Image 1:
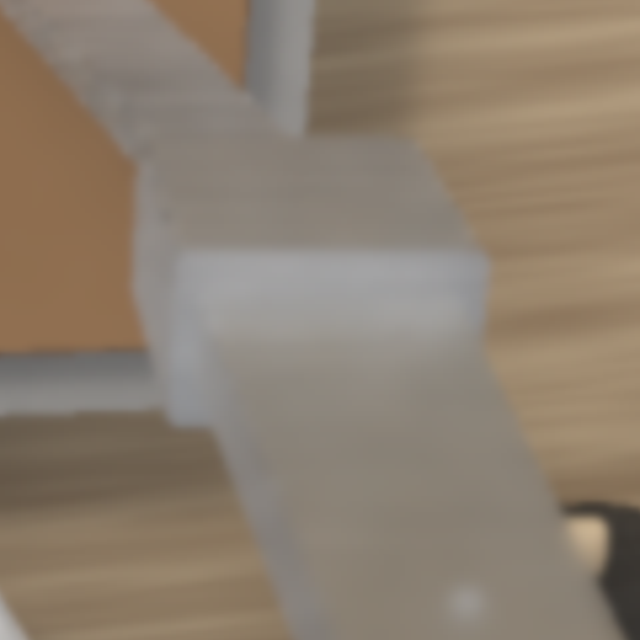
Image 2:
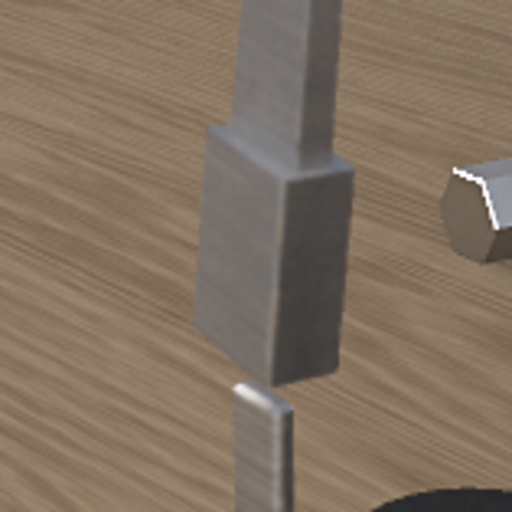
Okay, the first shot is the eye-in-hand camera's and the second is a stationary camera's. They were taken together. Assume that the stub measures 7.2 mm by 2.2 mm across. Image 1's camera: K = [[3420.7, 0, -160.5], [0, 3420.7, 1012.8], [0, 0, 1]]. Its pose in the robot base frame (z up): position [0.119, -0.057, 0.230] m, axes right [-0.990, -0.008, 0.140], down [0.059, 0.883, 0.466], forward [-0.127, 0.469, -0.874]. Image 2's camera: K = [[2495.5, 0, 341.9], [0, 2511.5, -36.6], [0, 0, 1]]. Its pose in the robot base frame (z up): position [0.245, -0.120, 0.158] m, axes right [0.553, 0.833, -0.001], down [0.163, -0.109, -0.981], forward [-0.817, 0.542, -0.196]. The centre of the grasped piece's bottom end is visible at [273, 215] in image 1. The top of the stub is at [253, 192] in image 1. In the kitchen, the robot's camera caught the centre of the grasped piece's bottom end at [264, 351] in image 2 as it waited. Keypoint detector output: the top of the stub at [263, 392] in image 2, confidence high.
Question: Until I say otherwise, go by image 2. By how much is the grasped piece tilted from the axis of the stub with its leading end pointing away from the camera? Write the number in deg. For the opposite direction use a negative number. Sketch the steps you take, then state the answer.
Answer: If it were straight, the grasped piece would be seen about 70° from end-on
It's seen about 64° from end-on
Its rear end leans 70 - 64 = 6° nearer to the camera, so its leading end points further from the camera
=> 6

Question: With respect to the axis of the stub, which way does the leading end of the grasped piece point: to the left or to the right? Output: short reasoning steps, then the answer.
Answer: Leading end at [264, 351]
20 mm back along its center line: [281, 122]
If it were straight, that would be at [262, 112]
The difference has a component of 19.4 px to the right
At about 12.54 px/mm, that's 19.4 / 12.54 = 1.5 mm
Its rear end leans asin(1.5 / 20) = 4° that way, so its leading end points to the left
=> left
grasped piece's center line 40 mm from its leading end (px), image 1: [414, 543]
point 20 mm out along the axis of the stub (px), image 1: [378, 323]
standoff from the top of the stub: 3.4 mm
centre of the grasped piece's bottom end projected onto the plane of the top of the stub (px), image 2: [264, 391]
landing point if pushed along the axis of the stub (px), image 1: [254, 195]

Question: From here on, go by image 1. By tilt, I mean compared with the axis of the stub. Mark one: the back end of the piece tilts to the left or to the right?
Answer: left

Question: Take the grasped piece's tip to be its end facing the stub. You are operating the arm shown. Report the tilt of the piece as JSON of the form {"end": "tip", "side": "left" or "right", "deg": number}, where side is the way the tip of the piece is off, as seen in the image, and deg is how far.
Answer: {"end": "tip", "side": "right", "deg": 8}
